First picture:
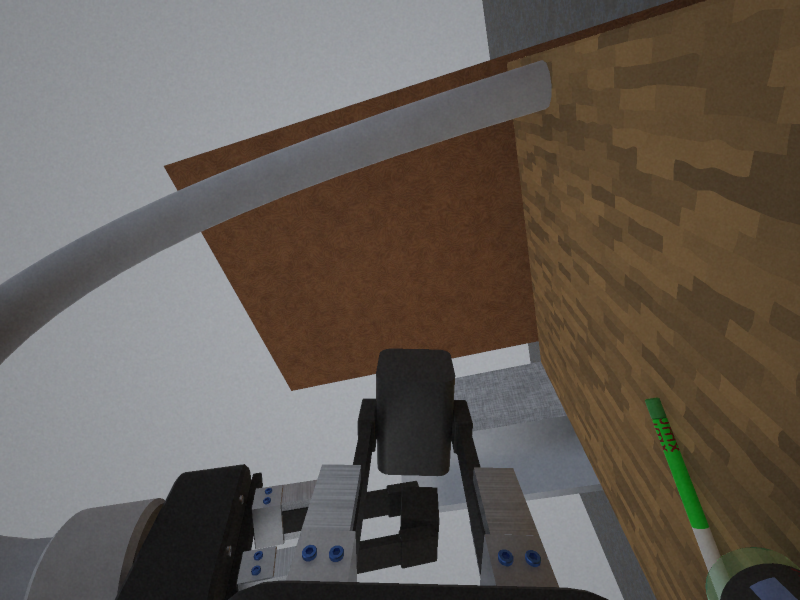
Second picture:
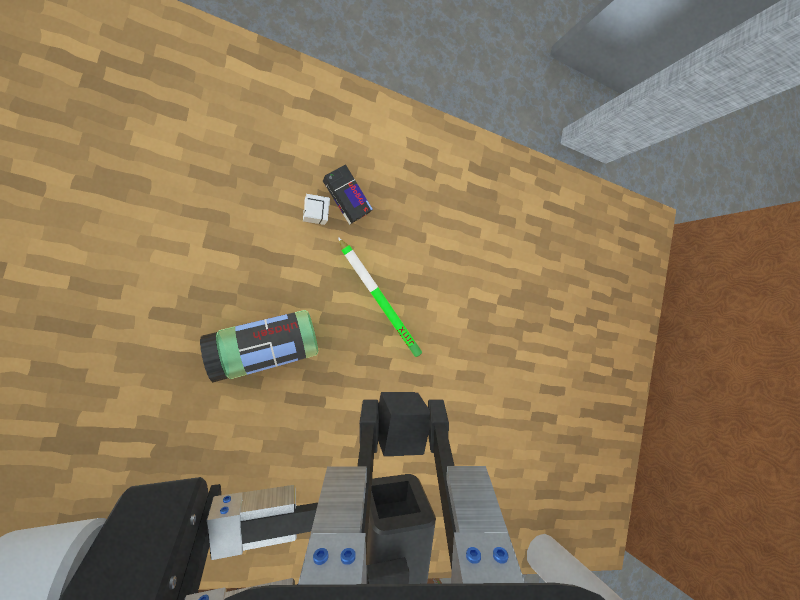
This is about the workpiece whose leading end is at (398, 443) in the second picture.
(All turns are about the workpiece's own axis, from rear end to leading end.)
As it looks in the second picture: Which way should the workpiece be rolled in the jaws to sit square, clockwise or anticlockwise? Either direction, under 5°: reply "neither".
Clockwise
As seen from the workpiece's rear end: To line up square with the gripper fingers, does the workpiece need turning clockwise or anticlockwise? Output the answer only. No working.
Clockwise
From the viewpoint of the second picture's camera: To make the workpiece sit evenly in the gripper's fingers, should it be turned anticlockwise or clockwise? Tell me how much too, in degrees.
16° clockwise
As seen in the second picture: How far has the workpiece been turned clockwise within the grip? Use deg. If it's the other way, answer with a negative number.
-16
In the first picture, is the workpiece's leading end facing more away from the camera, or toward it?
Toward
